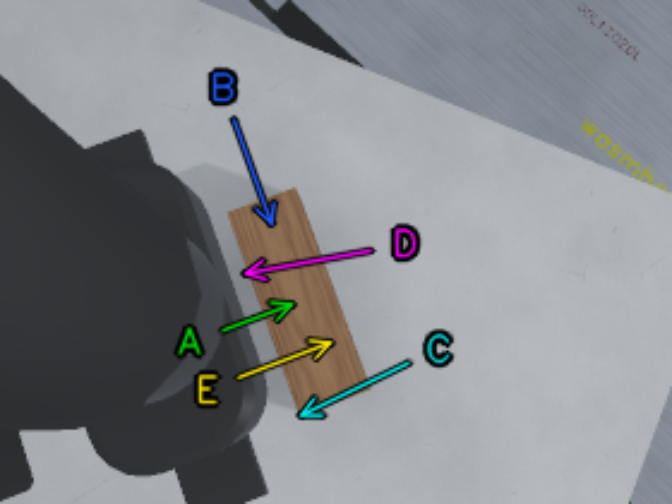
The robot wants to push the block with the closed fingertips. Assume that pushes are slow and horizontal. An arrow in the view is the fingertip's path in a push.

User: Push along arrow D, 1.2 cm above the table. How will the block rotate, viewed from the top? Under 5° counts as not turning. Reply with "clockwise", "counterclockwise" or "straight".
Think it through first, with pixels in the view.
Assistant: The push goes from (371, 250) to (245, 273).
In the view, it goes mostly left.
The center of mass is at (300, 301).
The push's line passes above the center of mass.
Pushing left, above the center of mass, turns it counterclockwise.
Answer: counterclockwise
